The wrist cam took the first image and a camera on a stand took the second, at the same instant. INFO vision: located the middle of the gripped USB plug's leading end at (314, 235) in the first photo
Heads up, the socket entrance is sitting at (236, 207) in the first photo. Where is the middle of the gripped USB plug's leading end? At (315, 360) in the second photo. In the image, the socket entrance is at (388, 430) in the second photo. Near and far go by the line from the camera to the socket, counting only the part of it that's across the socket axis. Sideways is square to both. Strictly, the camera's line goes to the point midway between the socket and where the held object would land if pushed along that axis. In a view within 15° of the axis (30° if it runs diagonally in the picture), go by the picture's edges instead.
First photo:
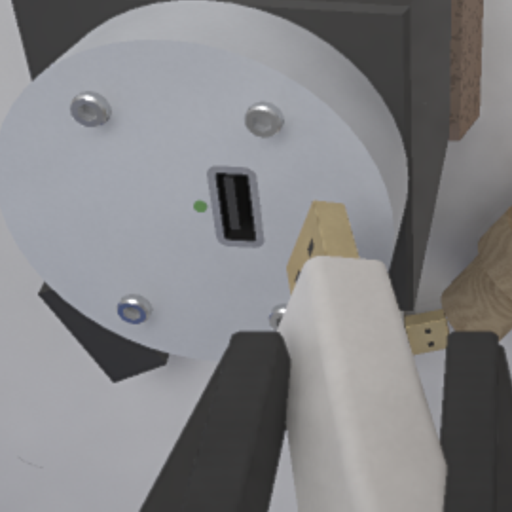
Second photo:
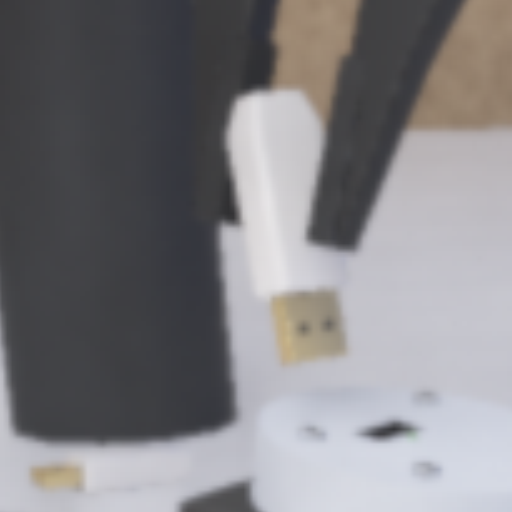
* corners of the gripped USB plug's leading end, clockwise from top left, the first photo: (312, 198), (345, 202), (316, 269), (285, 267)
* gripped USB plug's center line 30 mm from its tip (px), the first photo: (356, 425)
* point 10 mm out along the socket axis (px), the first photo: (211, 252)
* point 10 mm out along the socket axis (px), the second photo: (395, 376)
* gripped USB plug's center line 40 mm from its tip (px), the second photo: (274, 131)
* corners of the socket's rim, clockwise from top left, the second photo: (357, 433), (396, 421), (419, 428), (380, 440)
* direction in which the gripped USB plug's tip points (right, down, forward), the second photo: [0.17, 0.97, 0.18]
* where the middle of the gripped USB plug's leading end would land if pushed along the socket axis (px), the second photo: (309, 413)
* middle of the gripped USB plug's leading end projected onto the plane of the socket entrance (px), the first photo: (332, 191)
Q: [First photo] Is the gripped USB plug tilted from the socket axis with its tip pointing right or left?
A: left
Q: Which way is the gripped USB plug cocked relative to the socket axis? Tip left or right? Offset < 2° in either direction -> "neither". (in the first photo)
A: left
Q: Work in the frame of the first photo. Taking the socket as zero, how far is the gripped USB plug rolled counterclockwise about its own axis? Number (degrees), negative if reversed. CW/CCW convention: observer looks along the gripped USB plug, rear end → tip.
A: -22
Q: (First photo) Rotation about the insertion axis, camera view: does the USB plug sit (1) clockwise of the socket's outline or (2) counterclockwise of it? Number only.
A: 1
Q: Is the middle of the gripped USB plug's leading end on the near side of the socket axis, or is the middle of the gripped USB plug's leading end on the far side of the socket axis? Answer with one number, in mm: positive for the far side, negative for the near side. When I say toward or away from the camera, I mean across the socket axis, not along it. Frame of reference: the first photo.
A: -9.7
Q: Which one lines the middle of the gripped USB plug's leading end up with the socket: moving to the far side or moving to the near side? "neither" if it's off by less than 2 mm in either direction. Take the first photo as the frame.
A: far side
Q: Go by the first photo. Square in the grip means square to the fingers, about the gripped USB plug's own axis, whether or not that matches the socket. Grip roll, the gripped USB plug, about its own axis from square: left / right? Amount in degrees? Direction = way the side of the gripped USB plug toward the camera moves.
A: right, 25°
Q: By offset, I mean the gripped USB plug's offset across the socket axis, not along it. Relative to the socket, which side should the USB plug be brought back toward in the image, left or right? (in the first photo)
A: Left
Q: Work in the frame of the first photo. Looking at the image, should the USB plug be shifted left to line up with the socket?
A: Yes
